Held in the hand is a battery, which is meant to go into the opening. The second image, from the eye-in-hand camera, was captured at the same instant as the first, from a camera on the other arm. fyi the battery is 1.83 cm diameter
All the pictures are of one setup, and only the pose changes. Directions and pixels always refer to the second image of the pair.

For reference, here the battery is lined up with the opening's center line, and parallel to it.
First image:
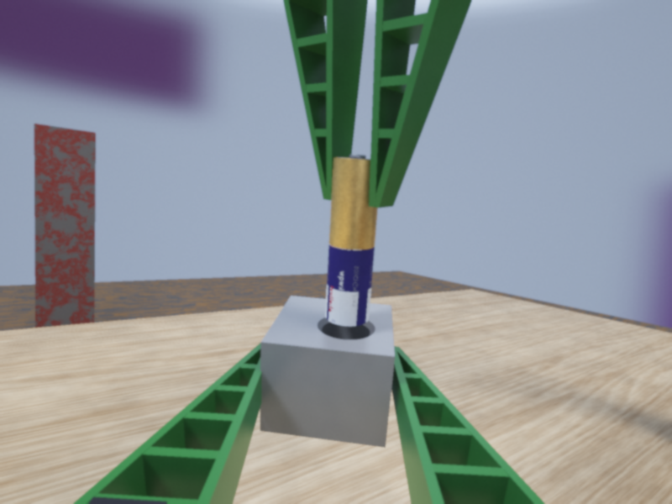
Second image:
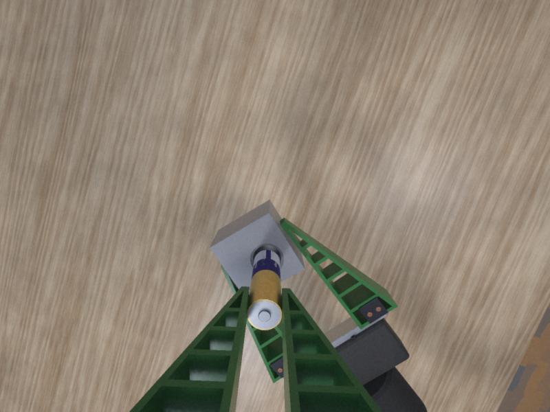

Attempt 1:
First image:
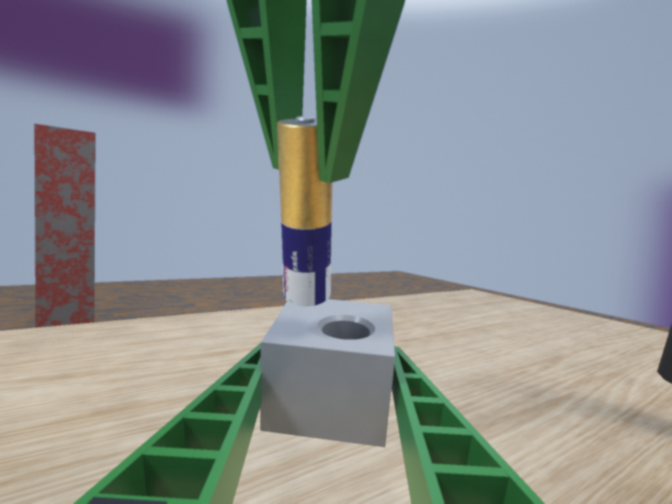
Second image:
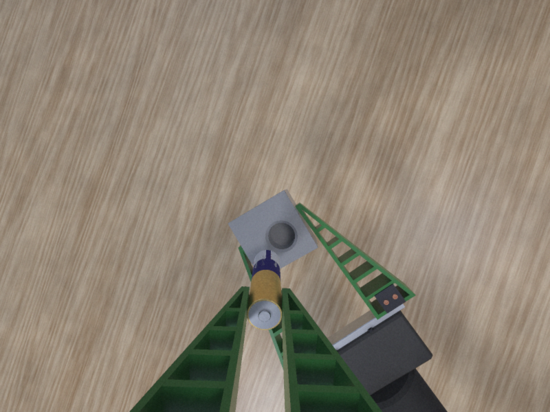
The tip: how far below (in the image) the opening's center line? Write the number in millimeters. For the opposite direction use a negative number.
15.5
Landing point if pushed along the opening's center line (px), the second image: (269, 256)

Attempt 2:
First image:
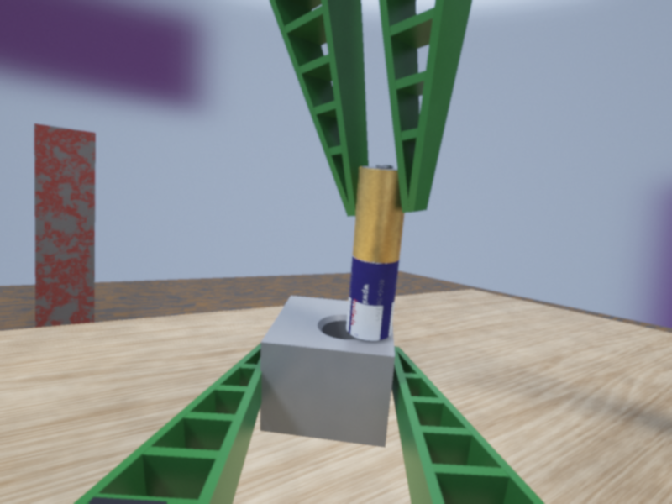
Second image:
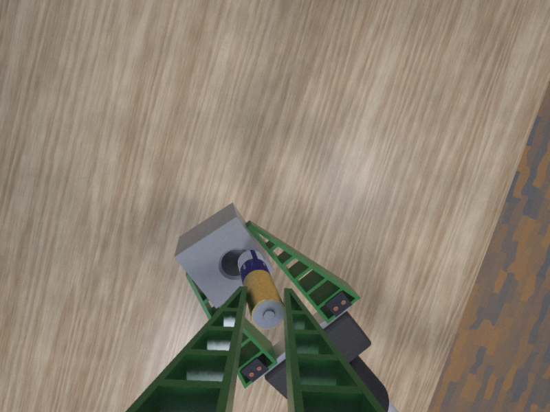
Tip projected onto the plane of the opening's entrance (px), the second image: (250, 261)
